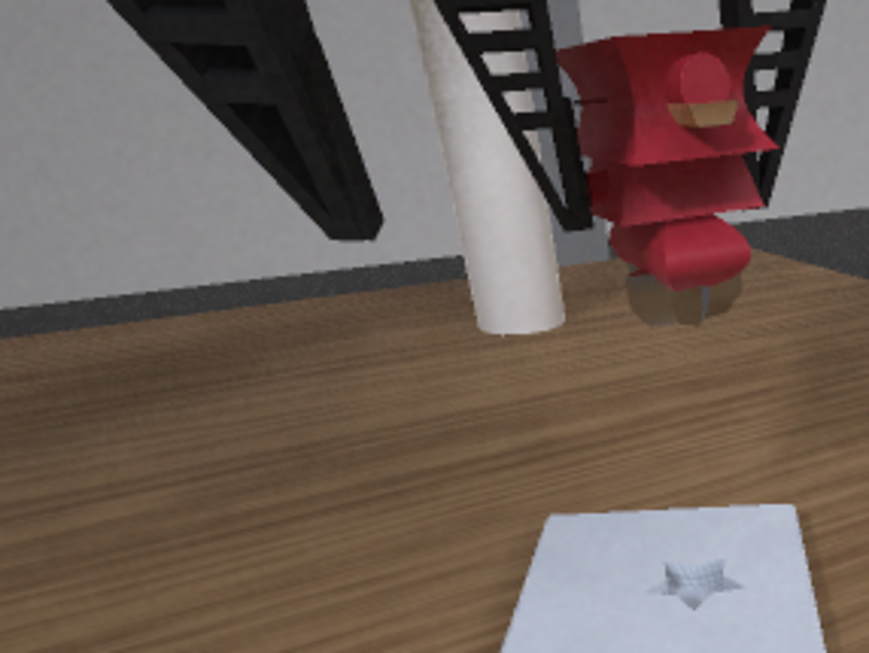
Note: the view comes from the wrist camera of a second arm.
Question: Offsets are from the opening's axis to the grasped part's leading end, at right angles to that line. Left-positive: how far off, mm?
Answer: -2.5 mm
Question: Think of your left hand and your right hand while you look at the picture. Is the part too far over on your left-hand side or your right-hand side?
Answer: It's too far over on the right-hand side.
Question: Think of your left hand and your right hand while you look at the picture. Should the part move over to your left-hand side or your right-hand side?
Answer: It should move over to the left-hand side.
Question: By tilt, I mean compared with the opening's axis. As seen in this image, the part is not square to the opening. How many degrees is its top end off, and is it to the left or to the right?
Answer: 3 degrees, to the left
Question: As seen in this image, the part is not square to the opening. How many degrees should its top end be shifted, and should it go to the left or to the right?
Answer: 3 degrees, to the right
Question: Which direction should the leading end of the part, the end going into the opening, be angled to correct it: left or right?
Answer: left
